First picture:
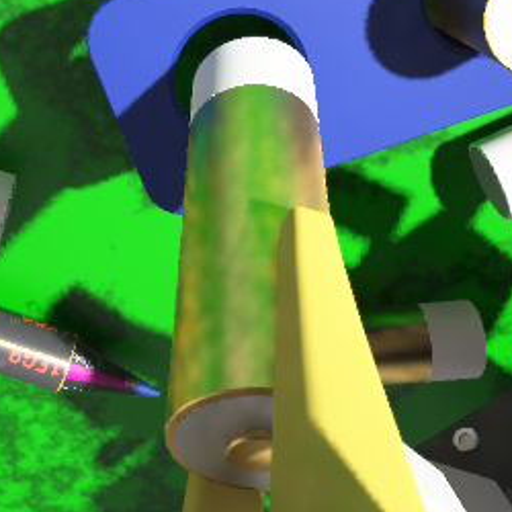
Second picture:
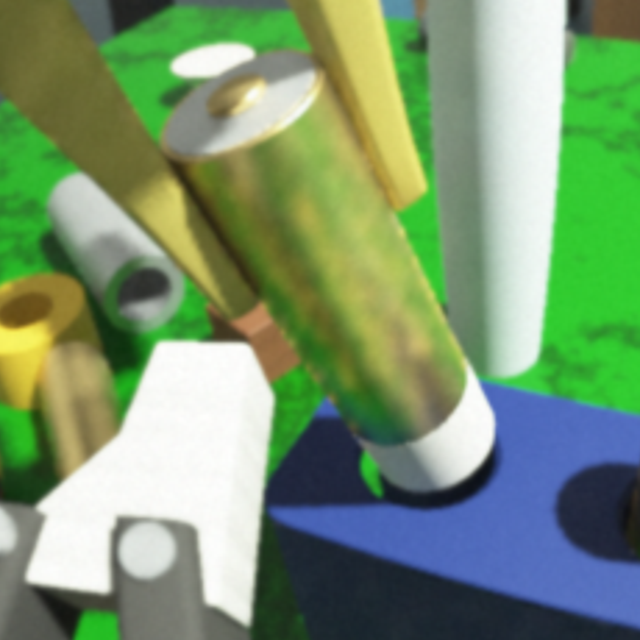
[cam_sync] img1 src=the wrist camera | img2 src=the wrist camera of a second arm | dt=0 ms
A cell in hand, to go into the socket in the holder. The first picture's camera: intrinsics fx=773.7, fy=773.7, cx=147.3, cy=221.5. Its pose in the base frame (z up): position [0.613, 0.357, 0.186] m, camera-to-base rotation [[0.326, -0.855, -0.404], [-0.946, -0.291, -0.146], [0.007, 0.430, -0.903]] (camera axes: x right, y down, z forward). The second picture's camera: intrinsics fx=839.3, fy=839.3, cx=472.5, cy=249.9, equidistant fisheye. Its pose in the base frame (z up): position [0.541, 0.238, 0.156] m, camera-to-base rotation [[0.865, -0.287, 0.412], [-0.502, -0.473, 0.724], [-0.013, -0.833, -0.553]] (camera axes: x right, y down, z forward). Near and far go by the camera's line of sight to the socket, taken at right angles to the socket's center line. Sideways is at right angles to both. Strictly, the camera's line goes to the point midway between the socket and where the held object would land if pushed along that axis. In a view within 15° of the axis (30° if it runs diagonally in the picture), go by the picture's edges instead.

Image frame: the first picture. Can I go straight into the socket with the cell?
No. Tilt the cell's back end 12.8° right and 13.9° towards the camera, pivoting on its tip. Shift the cell 1.5 mm left and 1.0 mm towards the camera. Then guide it straight in.
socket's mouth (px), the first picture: (238, 79)
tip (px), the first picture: (252, 89)
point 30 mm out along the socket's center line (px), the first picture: (261, 133)
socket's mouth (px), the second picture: (428, 454)
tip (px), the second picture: (433, 437)
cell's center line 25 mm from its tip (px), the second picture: (378, 346)
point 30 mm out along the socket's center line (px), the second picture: (418, 318)
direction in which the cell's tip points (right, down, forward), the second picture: [0.29, 0.69, 0.66]
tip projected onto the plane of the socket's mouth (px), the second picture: (434, 459)
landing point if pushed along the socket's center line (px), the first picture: (248, 80)

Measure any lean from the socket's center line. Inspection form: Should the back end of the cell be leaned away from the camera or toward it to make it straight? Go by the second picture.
The back end should be leaned 8.9° away from the camera.

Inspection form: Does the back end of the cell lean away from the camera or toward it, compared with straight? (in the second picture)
The back end leans 8.9° toward the camera.
